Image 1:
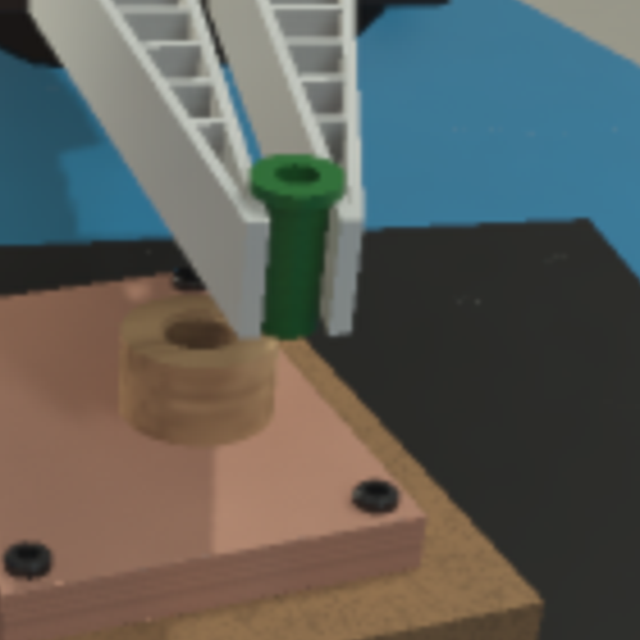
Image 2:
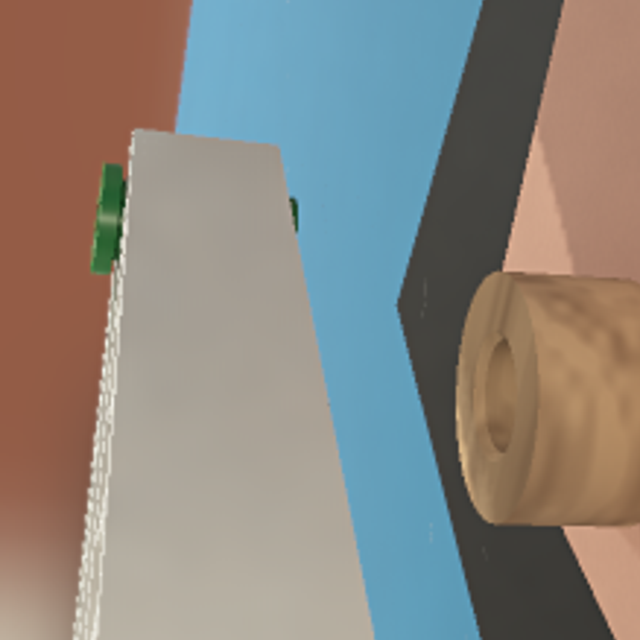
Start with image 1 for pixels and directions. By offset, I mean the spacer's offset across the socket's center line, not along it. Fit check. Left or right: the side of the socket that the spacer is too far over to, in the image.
Right
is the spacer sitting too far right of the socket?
yes
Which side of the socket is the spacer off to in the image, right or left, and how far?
Right, 12 mm
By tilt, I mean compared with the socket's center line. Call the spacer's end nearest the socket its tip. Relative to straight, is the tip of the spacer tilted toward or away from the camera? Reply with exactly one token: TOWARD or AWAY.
AWAY
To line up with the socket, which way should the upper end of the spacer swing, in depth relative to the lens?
Away from the lens
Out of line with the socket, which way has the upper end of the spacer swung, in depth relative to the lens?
Toward the lens
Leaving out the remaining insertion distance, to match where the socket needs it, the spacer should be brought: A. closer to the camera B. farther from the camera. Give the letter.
B
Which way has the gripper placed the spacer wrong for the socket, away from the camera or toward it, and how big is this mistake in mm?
Toward the camera, 27 mm.
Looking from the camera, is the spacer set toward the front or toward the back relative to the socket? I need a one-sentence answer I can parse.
It is set toward the front.
